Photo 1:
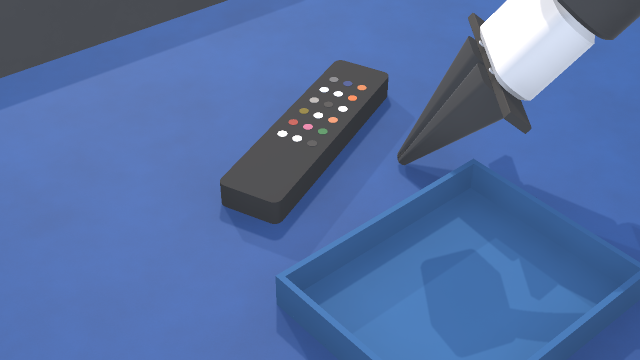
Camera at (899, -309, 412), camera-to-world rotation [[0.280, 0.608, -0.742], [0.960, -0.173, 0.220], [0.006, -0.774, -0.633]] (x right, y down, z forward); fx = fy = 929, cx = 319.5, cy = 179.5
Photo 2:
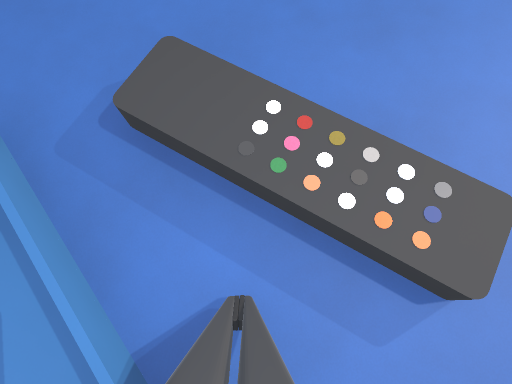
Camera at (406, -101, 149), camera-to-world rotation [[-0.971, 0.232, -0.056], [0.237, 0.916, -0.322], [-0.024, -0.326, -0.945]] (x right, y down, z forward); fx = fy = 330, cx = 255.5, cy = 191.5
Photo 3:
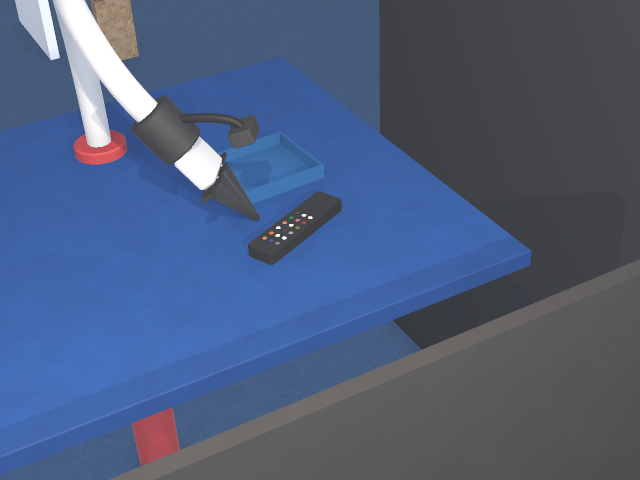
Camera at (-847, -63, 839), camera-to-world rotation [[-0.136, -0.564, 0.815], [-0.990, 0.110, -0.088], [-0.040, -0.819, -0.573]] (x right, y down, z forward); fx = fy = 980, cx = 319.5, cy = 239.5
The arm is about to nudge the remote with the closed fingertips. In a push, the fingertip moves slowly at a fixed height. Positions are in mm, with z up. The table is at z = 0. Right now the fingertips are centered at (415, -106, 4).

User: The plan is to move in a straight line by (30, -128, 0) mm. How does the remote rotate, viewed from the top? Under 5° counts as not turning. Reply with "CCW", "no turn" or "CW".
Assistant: CW

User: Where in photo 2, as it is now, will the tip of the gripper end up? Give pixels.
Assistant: (132, 70)

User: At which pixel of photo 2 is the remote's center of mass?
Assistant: (297, 156)
